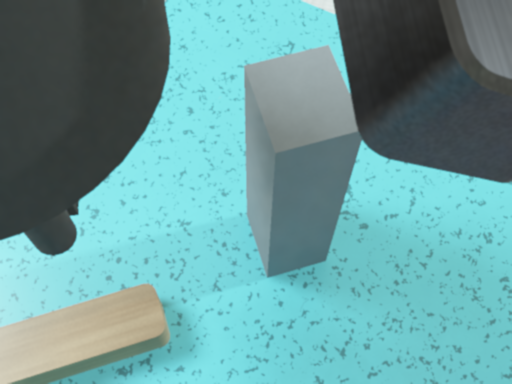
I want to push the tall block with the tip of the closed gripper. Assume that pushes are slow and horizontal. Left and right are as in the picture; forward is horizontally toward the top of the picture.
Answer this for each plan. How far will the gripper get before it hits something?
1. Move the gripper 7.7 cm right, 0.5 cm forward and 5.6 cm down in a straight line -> About 6.4 cm
